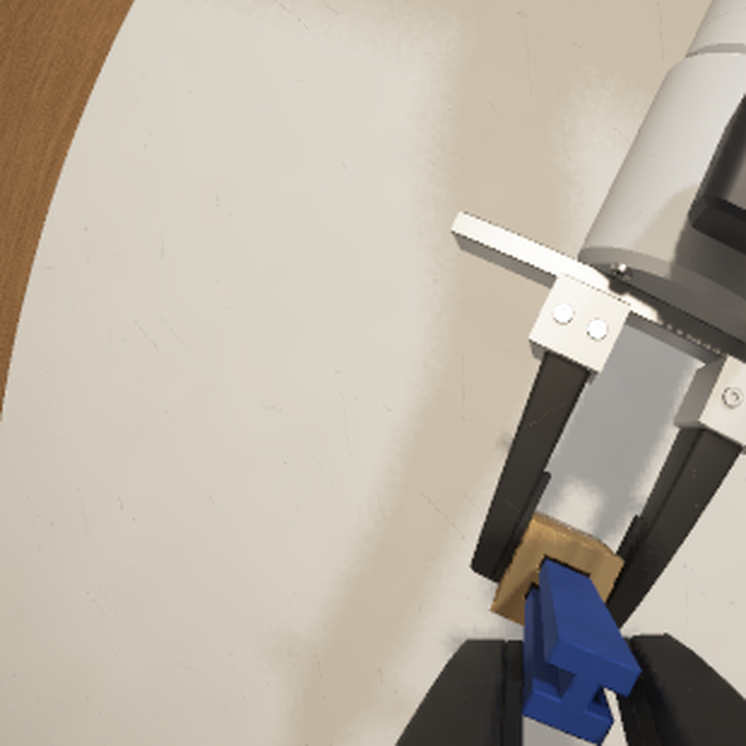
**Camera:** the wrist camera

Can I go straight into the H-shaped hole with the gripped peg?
Yes. It's lined up and straight, so guide it straight in.
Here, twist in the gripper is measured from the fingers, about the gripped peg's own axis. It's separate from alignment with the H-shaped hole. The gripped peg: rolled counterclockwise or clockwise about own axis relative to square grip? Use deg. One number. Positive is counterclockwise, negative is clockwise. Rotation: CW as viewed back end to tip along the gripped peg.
-26
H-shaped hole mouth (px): (557, 587)
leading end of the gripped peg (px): (557, 590)
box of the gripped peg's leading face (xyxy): [527, 559, 588, 621]
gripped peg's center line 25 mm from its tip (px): (563, 617)
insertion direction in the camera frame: [0.04, 0.01, 1.00]
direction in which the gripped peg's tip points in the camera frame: [0.04, 0.00, 1.00]
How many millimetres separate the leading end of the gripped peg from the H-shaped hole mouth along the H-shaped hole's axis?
Hard to tell from nearly end-on: about 0 to 8 mm. A side view would settle it.
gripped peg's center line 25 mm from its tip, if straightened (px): (563, 616)
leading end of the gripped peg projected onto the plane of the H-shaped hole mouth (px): (557, 587)
